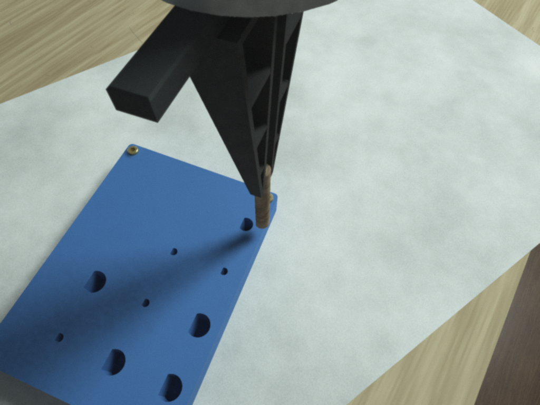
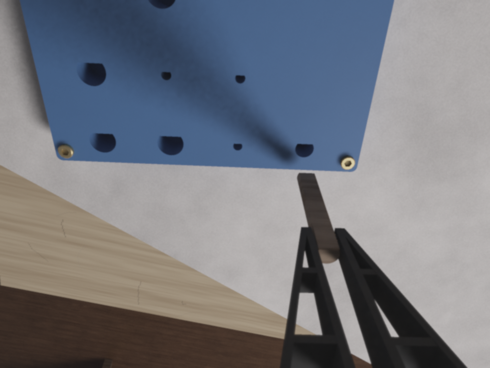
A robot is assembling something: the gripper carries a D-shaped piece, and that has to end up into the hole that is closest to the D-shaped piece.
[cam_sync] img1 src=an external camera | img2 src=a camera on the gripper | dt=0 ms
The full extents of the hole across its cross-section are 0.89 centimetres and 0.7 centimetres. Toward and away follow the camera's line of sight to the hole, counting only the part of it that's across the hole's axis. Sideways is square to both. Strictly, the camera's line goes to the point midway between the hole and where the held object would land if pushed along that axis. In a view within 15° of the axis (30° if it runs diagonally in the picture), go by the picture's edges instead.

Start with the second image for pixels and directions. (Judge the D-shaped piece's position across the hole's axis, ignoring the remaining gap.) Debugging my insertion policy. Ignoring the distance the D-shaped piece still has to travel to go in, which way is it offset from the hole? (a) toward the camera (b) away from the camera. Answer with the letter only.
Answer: b

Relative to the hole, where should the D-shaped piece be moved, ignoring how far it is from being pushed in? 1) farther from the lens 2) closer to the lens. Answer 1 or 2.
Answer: 2

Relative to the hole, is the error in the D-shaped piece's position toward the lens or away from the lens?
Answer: Away from the lens

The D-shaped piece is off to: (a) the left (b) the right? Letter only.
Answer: a
